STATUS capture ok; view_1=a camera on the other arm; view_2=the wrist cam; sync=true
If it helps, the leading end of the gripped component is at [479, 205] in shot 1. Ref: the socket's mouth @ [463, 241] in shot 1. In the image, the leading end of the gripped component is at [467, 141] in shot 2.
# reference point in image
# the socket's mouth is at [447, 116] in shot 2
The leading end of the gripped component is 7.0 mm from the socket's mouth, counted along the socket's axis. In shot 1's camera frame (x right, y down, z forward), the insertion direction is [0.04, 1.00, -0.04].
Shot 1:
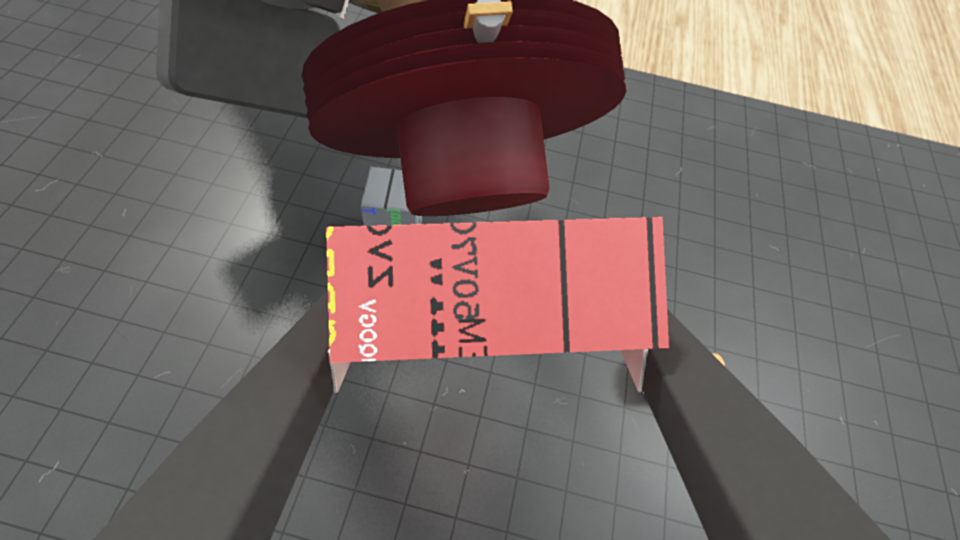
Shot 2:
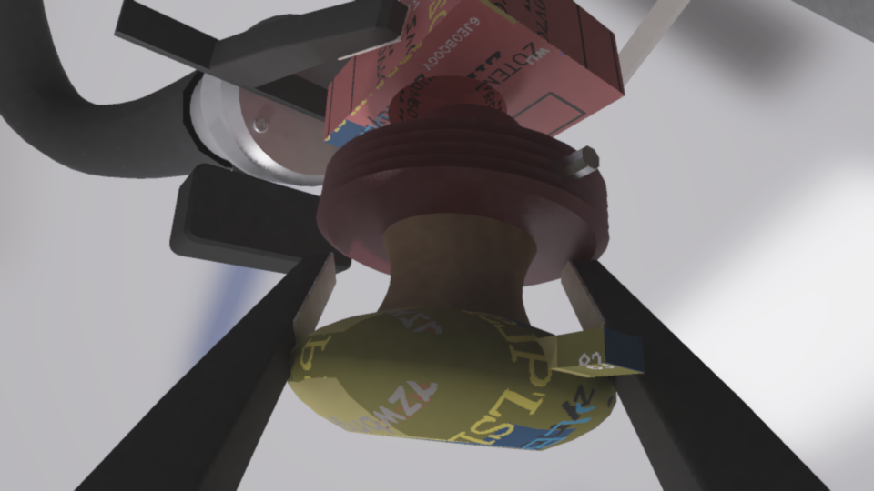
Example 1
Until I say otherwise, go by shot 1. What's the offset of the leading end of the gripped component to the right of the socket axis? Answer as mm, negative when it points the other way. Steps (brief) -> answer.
Tip at [479, 205], socket at [463, 241]
Gap along the axis ≈ 7.0 mm
Pushed straight in, it lands at [480, 242]
Its miss has a component of 17.2 px right
Scale that way ≈ 5.4 px/mm
Offset = 17.2 / 5.4 = 3.2 mm
Answer: 3.2
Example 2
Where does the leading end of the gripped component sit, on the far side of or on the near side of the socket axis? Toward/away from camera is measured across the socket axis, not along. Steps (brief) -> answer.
Shot 1: tip at [479, 205], socket at [463, 241]
Shot 2: tip at [467, 141], socket at [447, 116]
Let g be the gap along the axis, d the offset away from shot 1's camera, and s the offset to the right in shot 1
s ≈ 3.2 mm
In shot 1 it looks 6.7 mm out along the axis: 1.0 g - 0.09 d = 6.7
In shot 2 it looks 4.5 mm across the axis (right is positive): 0.66 d + 0.75 s = 4.5
Solving: g = 7.0 mm, d = 3.2 mm
Answer: Far side
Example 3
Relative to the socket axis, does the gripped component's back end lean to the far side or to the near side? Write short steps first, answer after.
Tip at [479, 205]
30 mm back along its center line: [459, 47]
If it were straight, that would be at [473, 49]
The difference has a component of 2.9 px to the near side
At about 2.4 px/mm, that's 2.9 / 2.4 = 1.2 mm
Its back end leans asin(1.2 / 30) = 2° that way, so its tip points to the far side
Answer: Near side
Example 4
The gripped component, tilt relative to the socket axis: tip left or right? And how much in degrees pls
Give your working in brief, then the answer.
Tip at [479, 205]
30 mm back along its center line: [459, 47]
If it were straight, that would be at [473, 49]
The difference has a component of 14.0 px left
At about 5.27 px/mm, that's 14.0 / 5.27 = 2.7 mm
Its back end leans asin(2.7 / 30) = 5° that way, so its tip points right
Answer: 5 degrees right
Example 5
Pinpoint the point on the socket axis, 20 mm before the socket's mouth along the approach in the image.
[459, 133]
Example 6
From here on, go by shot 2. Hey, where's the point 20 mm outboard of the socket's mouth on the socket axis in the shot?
[448, 193]
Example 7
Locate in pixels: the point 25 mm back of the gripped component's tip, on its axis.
[459, 243]
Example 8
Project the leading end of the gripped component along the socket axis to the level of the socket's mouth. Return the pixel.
[467, 115]
